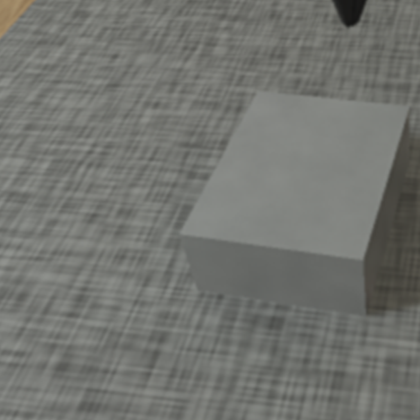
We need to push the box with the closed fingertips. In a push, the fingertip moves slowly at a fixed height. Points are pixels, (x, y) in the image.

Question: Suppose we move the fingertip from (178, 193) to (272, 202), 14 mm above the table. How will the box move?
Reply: It slides along with almost no turn.
